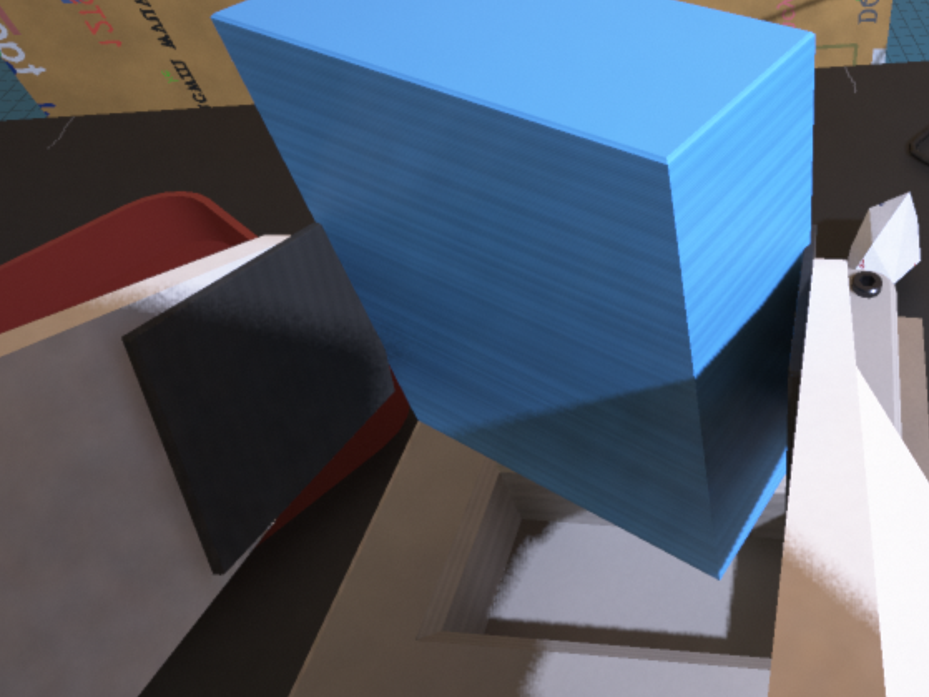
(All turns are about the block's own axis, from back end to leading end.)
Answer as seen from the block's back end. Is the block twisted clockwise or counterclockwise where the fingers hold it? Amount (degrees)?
clockwise, 24 degrees
